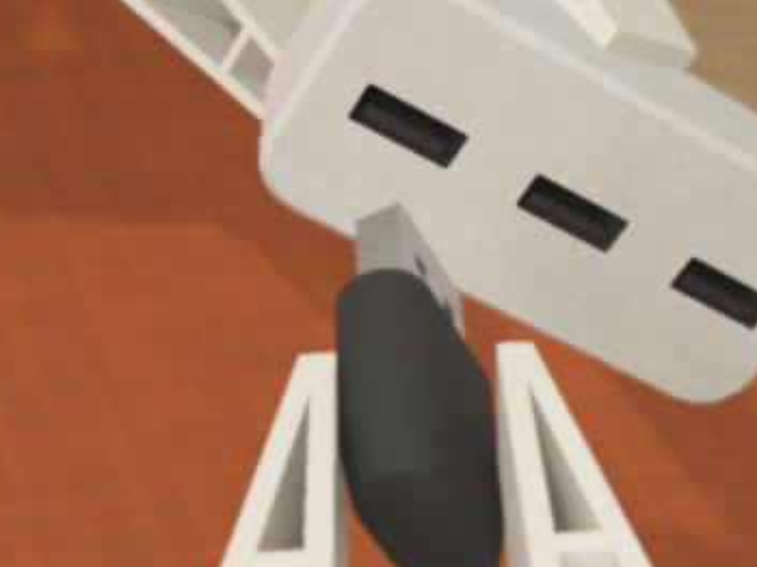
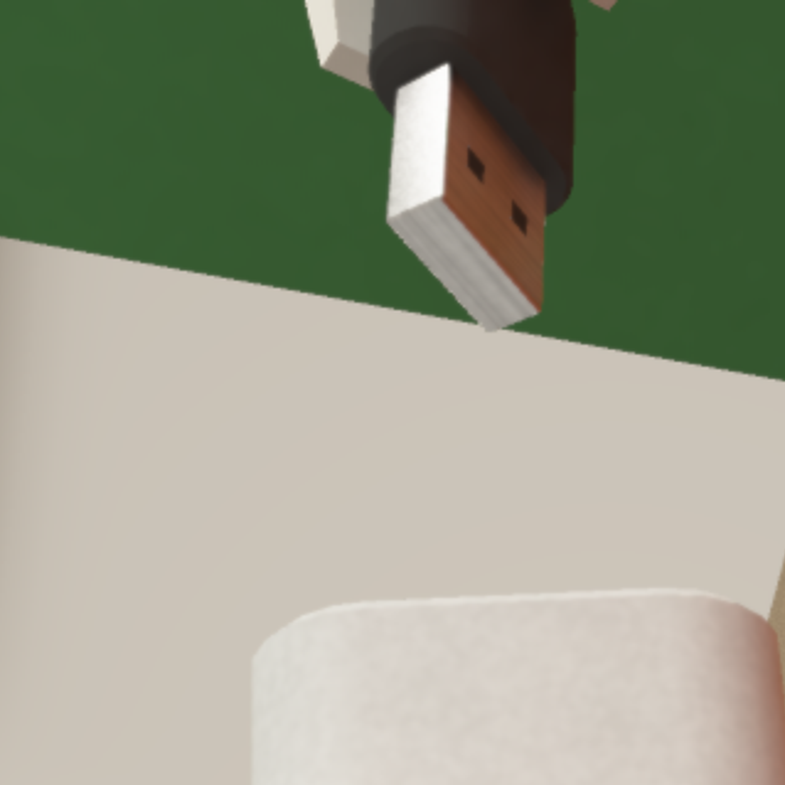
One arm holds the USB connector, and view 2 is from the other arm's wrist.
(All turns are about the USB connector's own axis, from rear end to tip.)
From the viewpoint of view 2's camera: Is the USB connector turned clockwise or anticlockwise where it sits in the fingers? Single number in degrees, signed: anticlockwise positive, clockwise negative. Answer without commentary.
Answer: -25

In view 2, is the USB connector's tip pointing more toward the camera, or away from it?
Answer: Toward

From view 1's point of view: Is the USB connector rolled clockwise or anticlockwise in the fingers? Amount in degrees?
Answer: Anticlockwise, 25°

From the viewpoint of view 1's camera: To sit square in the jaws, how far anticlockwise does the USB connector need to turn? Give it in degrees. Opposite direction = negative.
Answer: -25
